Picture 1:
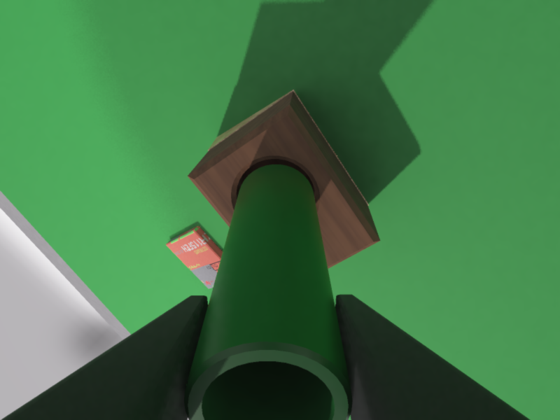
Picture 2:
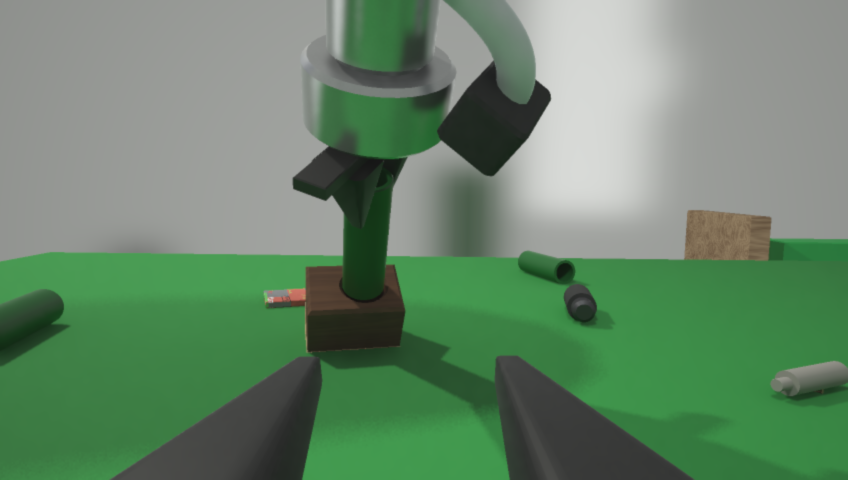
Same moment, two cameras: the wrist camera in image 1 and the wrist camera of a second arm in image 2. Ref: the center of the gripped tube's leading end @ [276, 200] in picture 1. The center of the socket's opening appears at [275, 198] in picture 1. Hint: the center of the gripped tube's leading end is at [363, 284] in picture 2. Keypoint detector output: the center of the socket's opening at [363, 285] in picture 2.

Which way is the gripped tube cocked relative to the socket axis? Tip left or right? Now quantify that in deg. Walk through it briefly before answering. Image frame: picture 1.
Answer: Tip at [276, 200]
50 mm back along its center line: [272, 303]
If it were straight, that would be at [257, 302]
The difference has a component of 15.0 px right
At about 5.22 px/mm, that's 15.0 / 5.22 = 2.9 mm
Its tail end leans asin(2.9 / 50) = 3° that way, so its tip points left
Answer: 3° left
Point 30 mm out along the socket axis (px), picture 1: [265, 247]
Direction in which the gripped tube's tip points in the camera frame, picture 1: [0.00, -0.41, 0.91]
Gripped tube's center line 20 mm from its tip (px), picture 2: [364, 258]
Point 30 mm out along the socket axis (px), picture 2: [367, 244]
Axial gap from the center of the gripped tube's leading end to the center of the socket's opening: 0.8 mm
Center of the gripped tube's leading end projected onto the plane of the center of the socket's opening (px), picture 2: [363, 285]
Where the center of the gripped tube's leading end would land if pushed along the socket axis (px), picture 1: [276, 199]
